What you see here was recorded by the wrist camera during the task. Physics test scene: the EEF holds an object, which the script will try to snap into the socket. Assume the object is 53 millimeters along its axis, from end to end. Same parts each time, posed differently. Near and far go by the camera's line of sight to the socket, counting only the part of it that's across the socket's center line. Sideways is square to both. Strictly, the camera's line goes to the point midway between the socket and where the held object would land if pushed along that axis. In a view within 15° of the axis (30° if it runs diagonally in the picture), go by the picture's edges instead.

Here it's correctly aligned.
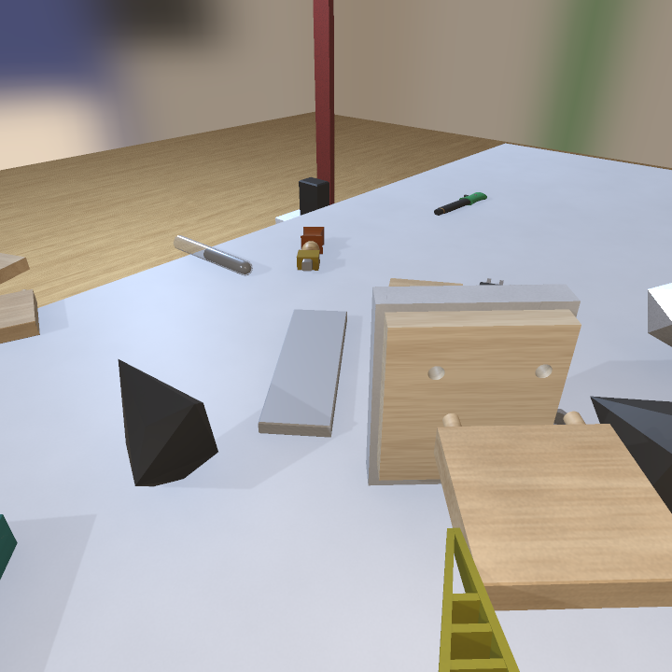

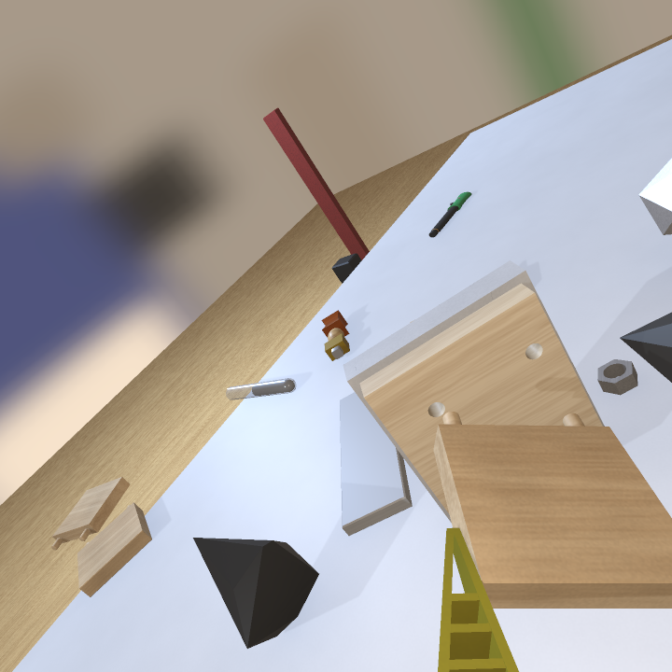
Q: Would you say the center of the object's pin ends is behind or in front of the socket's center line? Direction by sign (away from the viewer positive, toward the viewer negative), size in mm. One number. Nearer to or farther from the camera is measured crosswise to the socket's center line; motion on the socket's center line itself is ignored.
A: 4.2

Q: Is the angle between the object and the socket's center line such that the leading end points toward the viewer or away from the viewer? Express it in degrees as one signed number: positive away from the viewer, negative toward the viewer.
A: -5

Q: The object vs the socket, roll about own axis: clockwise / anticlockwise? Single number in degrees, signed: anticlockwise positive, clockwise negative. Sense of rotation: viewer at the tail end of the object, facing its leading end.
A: -35

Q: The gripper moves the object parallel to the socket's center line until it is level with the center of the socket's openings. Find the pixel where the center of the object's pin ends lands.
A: (490, 391)

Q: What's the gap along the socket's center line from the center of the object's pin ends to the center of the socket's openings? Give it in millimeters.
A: 15.5 mm

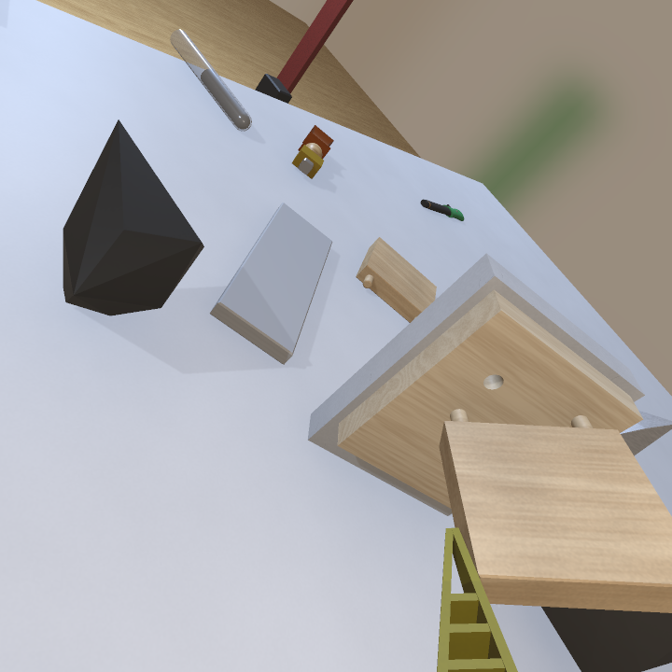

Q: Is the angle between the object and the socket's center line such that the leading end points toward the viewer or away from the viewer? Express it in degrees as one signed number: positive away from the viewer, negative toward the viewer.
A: 4

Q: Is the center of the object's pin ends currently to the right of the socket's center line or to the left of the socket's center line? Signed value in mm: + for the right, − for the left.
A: -4.9

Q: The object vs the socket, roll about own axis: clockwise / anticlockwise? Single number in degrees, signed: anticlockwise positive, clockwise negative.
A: 35

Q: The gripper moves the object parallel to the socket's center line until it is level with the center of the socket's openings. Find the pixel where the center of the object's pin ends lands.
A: (517, 415)

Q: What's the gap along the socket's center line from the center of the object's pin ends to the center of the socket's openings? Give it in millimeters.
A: 0.6 mm

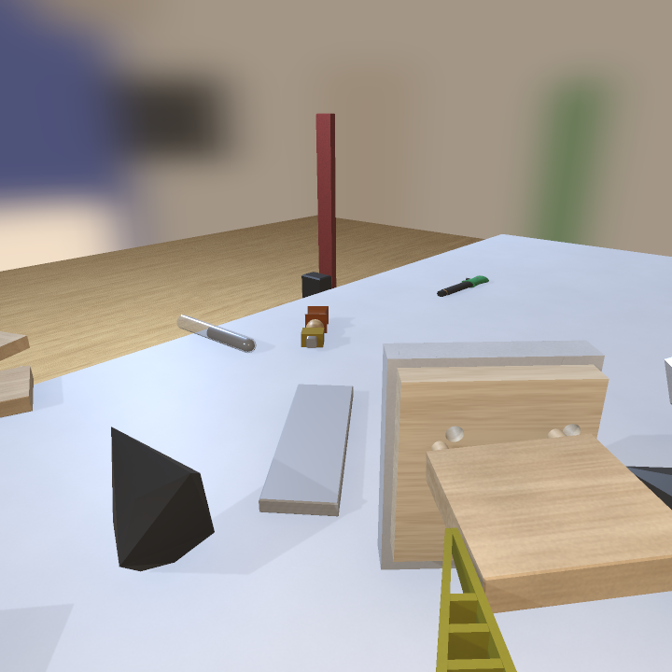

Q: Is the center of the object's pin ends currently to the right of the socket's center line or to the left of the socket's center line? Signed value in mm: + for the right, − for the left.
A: -5.2

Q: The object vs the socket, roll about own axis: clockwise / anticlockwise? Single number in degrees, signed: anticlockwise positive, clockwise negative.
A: 3

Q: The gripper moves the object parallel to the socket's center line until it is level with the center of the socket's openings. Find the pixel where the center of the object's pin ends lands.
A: (495, 437)

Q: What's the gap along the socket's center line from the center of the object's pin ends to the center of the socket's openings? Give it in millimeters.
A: 1.7 mm

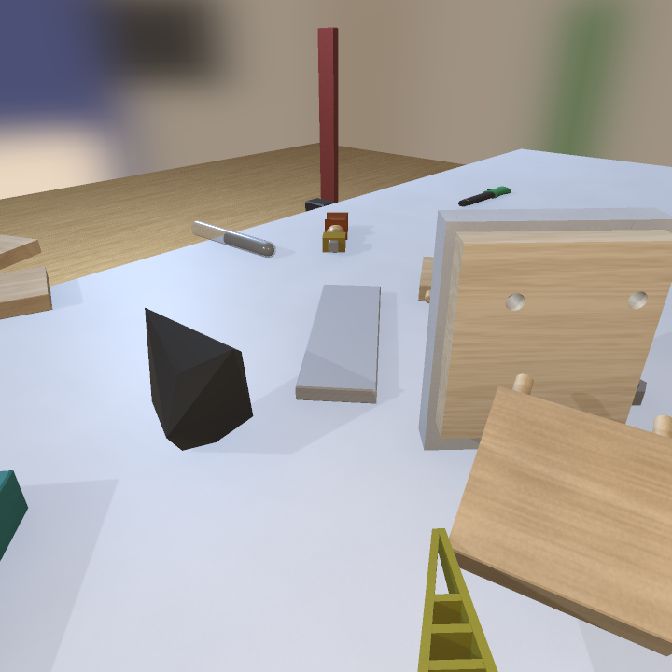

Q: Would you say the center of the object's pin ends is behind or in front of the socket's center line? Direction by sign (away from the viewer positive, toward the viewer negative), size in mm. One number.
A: 13.1

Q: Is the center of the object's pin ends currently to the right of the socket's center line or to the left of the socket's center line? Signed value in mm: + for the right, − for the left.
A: -13.0

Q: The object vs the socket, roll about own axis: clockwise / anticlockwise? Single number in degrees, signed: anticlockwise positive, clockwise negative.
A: 0

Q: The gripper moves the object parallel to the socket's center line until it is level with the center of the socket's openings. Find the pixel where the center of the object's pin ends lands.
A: (562, 358)

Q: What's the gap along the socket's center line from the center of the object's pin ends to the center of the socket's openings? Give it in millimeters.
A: 19.8 mm

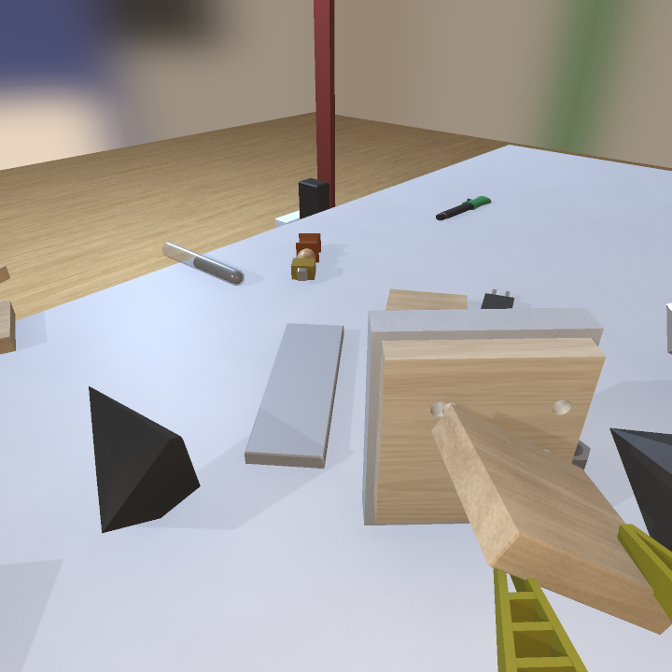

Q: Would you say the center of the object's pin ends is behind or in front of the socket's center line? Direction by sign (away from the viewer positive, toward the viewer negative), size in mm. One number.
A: 7.5

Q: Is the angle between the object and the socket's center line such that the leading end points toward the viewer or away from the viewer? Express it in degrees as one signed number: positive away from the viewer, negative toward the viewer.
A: 6

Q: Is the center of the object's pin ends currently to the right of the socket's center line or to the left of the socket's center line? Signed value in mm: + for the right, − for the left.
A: -3.4

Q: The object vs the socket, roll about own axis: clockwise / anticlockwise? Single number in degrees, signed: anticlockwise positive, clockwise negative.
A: -31

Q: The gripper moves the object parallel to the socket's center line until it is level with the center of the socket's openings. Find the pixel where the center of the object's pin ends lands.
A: (497, 430)

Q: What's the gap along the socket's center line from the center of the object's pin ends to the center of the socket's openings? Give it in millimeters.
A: 0.8 mm
